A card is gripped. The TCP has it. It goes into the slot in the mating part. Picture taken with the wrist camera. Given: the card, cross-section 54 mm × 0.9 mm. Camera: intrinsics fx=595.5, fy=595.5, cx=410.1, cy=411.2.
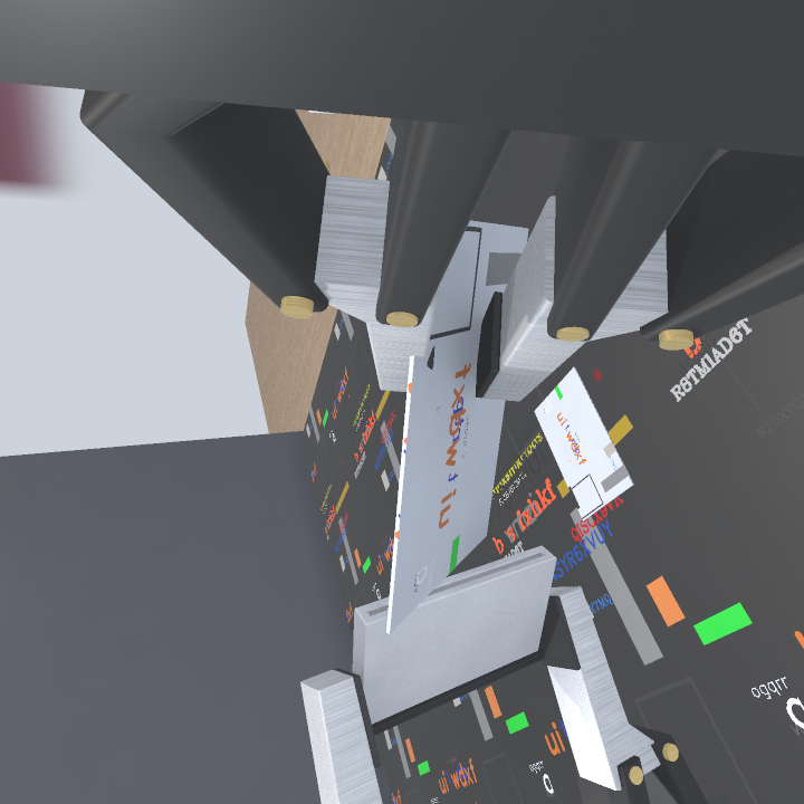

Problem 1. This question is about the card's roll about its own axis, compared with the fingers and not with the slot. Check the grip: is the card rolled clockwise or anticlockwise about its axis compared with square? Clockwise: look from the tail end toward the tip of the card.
clockwise

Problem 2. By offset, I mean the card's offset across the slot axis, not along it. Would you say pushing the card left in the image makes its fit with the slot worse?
Yes

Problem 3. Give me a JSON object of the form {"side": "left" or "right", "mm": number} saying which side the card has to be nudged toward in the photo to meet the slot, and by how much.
{"side": "right", "mm": 5.0}

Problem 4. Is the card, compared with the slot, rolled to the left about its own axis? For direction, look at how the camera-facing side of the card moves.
no

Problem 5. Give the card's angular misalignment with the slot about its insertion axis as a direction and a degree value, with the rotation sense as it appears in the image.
anticlockwise 30 deg

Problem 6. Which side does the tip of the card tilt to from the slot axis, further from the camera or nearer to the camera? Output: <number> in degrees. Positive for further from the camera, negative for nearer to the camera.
-7

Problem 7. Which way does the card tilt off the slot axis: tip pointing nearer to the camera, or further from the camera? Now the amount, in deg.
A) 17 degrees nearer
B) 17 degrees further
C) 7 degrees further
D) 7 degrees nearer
D

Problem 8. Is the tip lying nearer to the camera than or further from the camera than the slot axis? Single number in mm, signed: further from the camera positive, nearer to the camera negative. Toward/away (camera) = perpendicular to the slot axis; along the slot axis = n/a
-4.7

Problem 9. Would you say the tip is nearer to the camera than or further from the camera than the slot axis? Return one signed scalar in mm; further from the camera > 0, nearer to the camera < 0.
-4.7

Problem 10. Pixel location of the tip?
[443, 577]

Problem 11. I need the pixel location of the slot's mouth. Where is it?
[463, 580]

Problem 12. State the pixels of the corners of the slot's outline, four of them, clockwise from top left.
[371, 609], [538, 552], [542, 555], [373, 613]

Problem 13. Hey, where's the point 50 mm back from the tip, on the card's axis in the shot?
[466, 387]

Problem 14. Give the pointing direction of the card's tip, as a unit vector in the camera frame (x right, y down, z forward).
[-0.08, 0.95, 0.29]

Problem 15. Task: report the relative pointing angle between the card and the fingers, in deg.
60 degrees

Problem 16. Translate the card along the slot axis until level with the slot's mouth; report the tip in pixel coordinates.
[442, 589]

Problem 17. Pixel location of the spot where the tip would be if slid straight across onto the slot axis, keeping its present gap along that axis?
[464, 568]
